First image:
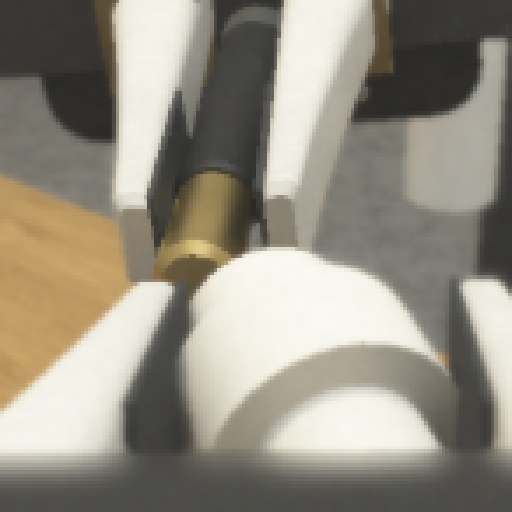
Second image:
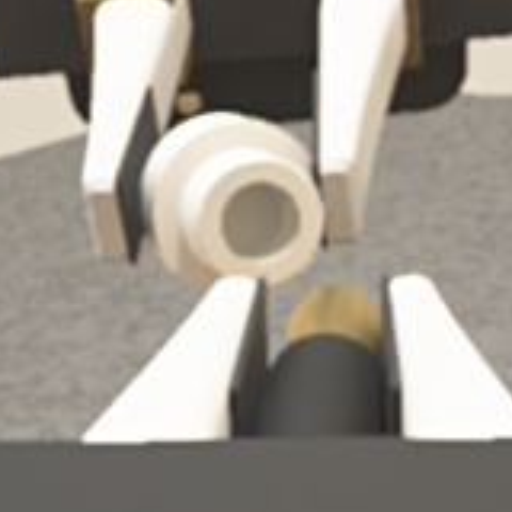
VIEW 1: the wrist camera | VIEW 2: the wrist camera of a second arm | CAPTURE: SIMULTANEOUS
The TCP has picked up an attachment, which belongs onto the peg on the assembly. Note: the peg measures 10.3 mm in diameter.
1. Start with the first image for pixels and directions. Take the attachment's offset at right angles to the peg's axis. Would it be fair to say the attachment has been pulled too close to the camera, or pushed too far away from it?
pulled
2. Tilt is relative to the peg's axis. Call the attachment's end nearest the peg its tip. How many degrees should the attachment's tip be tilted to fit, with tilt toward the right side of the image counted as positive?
22°
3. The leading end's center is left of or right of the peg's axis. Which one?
Right
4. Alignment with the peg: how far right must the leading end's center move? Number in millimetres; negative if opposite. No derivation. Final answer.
-8.1
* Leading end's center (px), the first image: [265, 319]
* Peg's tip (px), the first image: [195, 283]
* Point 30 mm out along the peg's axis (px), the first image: [154, 442]
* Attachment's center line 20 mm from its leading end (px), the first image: [329, 442]
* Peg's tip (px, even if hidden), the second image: [337, 325]
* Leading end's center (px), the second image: [261, 222]
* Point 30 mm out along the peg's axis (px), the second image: [349, 258]
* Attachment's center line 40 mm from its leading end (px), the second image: [198, 190]
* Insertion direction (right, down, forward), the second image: [-0.03, 0.25, -0.97]
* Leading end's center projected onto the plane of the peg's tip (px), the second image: [240, 262]
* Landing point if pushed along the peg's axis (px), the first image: [281, 224]
